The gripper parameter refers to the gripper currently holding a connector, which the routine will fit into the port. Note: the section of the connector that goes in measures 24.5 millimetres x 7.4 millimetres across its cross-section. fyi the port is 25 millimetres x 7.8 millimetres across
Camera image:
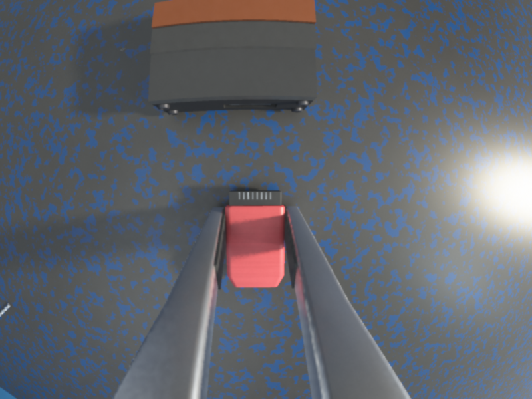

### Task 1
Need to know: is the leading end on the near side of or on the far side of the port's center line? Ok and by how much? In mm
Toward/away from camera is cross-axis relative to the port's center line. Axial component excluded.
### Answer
Can't tell exactly from this view: somewhere between 0.0 mm and 10.0 mm to the far side. I'd look again from closer, or from another side.
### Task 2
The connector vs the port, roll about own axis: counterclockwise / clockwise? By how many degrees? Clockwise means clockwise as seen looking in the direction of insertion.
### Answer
0°
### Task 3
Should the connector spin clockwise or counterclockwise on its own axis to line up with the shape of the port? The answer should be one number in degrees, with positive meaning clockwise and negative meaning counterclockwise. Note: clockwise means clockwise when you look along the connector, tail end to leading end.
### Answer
0
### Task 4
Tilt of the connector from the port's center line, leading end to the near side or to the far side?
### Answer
Far side
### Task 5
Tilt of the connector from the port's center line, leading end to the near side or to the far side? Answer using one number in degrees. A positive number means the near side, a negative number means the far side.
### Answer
-4
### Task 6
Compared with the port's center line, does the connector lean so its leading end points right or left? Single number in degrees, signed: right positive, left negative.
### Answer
0
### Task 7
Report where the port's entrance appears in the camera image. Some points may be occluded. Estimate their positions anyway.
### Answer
x=250, y=105
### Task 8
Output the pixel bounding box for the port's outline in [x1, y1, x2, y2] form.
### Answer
[222, 104, 277, 107]
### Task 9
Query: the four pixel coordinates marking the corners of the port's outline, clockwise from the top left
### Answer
x=222, y=104, x=277, y=104, x=275, y=107, x=224, y=107
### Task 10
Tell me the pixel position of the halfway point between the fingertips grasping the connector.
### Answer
x=255, y=216
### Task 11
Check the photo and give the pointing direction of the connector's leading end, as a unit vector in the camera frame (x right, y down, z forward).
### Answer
[0.00, -1.00, -0.08]
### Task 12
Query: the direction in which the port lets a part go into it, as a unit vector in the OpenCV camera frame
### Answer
[-0.01, -0.99, -0.14]
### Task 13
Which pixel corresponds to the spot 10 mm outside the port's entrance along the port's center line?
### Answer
x=250, y=126
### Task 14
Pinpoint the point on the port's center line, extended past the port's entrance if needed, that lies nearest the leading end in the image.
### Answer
x=250, y=191
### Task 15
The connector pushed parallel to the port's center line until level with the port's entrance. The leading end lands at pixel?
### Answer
x=254, y=107
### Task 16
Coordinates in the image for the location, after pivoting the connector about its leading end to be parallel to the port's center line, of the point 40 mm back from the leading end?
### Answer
x=256, y=268
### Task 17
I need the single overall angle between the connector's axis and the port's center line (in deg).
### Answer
4°
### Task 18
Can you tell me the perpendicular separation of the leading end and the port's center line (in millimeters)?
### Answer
4.0 mm
